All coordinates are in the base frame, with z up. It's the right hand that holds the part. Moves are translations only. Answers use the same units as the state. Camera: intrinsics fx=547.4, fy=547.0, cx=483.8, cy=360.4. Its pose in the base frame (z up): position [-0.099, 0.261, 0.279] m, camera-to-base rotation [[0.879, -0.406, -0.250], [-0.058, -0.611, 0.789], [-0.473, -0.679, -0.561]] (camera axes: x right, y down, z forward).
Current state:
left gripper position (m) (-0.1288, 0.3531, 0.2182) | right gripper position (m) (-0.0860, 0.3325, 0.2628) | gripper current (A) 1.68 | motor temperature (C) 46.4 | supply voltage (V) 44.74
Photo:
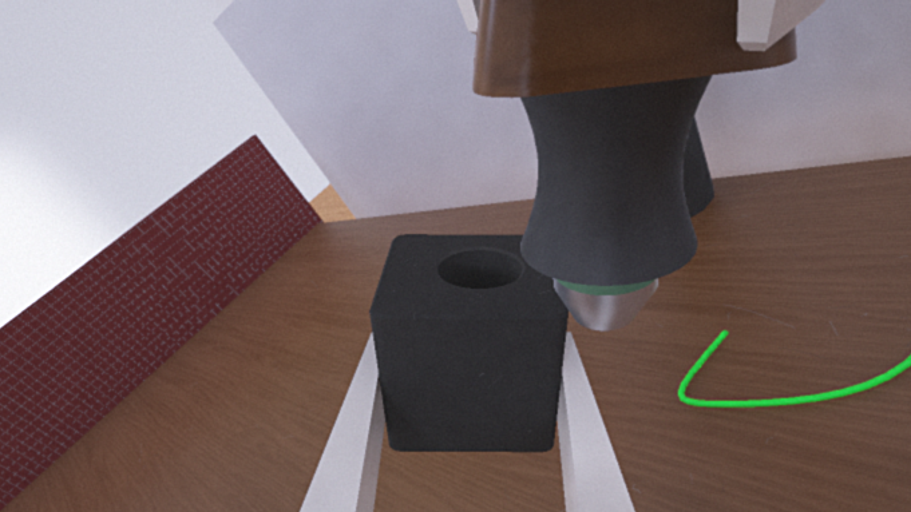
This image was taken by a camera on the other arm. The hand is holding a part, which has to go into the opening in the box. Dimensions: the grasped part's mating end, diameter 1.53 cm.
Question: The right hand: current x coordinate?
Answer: -0.0860

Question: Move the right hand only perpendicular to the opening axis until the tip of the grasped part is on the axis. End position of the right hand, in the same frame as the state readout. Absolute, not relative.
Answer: (-0.1020, 0.3564, 0.2712)
